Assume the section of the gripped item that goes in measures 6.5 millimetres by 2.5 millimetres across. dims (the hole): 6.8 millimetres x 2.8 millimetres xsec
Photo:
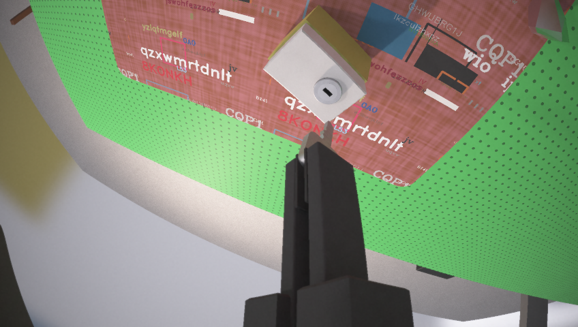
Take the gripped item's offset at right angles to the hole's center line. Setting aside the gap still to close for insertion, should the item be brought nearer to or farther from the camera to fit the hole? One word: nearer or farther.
farther
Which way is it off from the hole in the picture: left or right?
Right
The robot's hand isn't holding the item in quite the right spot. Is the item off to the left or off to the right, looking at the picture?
It's off to the right.
